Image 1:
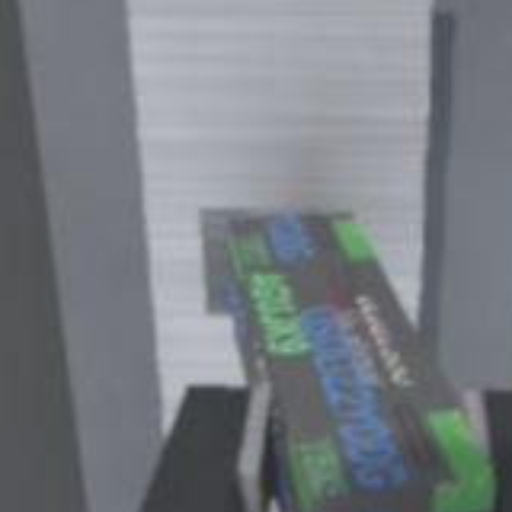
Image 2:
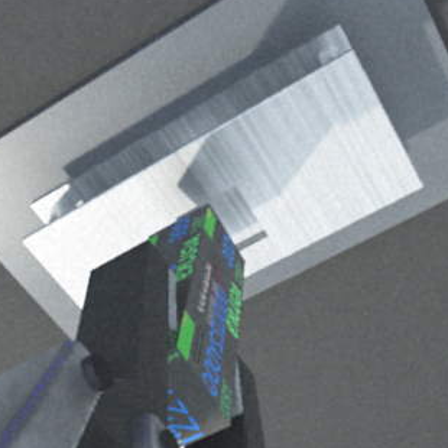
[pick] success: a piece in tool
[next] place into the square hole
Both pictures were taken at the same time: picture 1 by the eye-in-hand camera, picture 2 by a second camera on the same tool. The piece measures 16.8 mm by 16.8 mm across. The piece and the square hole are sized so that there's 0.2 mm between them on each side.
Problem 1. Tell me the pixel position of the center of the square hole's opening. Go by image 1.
(260, 264)
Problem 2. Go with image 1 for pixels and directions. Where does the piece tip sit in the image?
(291, 274)
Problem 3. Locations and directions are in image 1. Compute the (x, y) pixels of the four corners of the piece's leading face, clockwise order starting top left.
(227, 219), (352, 211), (351, 325), (233, 334)
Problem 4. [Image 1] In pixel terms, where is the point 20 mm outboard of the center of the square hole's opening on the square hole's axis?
(248, 324)
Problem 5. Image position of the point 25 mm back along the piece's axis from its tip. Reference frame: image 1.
(322, 356)
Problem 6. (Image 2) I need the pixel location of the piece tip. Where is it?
(197, 248)
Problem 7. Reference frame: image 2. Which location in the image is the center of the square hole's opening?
(222, 227)
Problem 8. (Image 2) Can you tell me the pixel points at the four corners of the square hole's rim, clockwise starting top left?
(175, 218), (234, 185), (268, 236), (210, 266)
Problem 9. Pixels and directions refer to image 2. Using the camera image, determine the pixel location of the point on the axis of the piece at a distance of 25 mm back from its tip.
(186, 294)
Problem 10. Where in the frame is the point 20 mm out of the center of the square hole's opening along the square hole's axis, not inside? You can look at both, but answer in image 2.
(226, 272)
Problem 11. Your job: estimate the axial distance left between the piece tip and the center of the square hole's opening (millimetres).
13 mm
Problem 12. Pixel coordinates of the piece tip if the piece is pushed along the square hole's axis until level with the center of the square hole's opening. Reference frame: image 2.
(195, 219)
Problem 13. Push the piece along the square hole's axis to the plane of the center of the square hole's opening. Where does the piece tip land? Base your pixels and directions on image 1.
(297, 236)
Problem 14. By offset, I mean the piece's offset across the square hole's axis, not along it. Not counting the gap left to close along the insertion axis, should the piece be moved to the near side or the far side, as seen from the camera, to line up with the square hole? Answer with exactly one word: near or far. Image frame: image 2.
far
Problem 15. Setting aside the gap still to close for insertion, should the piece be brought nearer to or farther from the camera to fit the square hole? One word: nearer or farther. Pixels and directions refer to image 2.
farther
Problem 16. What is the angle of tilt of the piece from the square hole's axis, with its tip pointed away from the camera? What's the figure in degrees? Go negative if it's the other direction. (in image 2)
11
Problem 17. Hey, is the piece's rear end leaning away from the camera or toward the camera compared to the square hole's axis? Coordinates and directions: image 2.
Toward
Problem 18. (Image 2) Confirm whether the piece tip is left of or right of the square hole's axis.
Left
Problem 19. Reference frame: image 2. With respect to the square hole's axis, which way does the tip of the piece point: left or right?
Right
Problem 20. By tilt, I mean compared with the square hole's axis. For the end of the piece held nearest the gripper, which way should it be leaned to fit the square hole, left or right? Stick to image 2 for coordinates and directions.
right
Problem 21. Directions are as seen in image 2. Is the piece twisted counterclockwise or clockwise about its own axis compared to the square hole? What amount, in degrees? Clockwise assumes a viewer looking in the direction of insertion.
0 degrees
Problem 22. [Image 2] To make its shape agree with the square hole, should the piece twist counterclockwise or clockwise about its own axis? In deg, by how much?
0 degrees
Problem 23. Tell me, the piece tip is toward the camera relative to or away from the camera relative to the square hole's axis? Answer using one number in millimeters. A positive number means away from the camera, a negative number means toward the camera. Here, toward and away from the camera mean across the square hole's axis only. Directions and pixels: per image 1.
-5
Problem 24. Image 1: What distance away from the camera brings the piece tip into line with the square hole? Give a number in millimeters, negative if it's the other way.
5
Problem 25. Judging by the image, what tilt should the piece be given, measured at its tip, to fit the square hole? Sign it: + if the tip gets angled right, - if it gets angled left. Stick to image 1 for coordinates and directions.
12°
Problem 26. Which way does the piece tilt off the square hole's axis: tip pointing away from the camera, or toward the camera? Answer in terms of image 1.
Away
